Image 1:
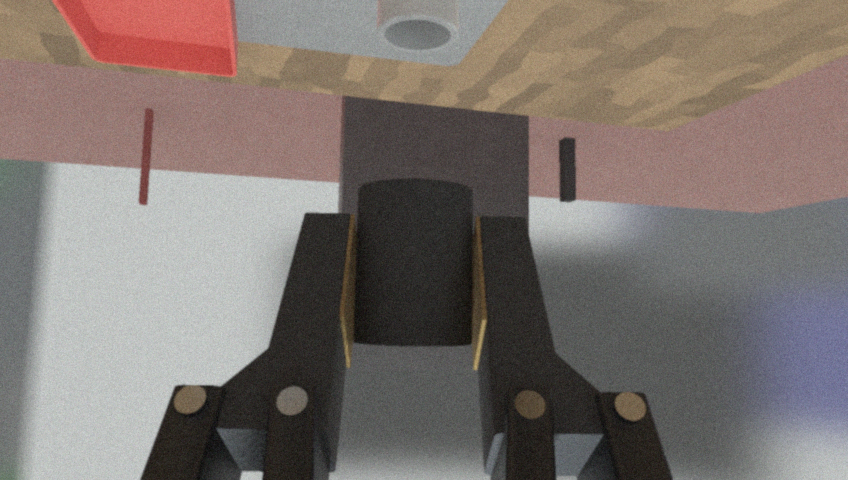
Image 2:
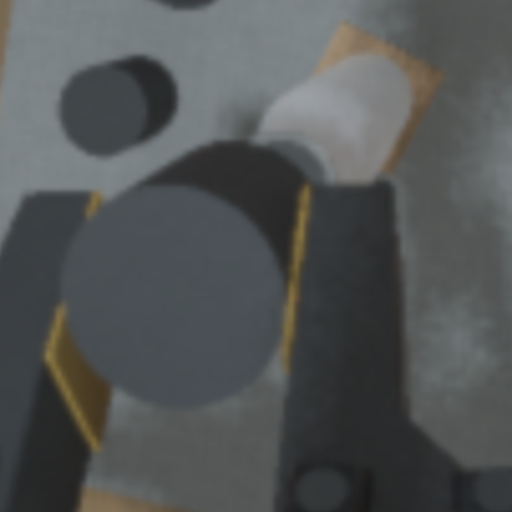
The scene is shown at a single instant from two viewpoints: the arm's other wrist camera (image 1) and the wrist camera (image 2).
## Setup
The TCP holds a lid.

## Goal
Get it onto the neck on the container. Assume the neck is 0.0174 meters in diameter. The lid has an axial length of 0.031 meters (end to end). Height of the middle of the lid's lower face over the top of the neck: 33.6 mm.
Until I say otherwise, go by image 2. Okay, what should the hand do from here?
It's lined up and straight, so guide it straight on.
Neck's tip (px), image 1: x=417, y=35
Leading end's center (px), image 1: x=415, y=190
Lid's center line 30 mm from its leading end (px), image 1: x=412, y=336
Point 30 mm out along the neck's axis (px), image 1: x=414, y=173
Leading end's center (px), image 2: x=235, y=231
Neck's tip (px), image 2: x=283, y=184
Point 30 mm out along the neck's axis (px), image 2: x=243, y=226
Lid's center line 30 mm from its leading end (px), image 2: x=173, y=296
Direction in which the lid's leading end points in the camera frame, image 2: [0.00, -0.24, 0.97]
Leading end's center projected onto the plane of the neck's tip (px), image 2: x=281, y=183
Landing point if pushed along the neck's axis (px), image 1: x=418, y=36

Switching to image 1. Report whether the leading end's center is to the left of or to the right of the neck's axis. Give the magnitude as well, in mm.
Right, 0.3 mm
